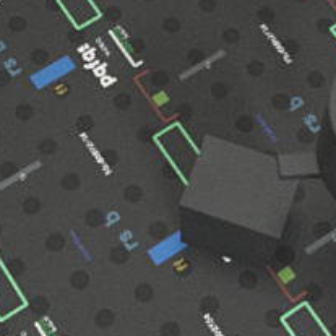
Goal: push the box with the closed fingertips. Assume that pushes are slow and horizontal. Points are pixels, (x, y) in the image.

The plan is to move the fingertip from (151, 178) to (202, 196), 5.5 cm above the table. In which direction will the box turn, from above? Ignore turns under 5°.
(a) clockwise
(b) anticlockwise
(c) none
c
